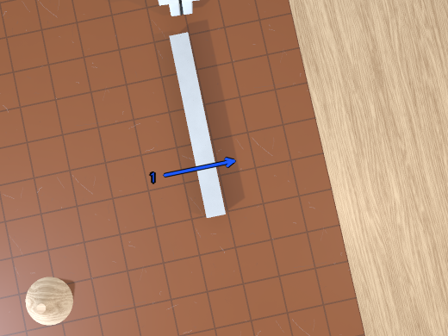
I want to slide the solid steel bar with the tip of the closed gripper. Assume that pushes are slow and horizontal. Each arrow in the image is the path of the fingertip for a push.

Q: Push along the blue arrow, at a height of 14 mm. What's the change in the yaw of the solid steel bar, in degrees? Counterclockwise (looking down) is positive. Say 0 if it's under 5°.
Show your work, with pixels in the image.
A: The push goes from [164, 175] to [233, 161].
In the image, it goes mostly right.
The center of mass is at [197, 125].
The push's line passes below the center of mass.
Pushing right, below the center of mass, turns it counterclockwise.
Answer: 28
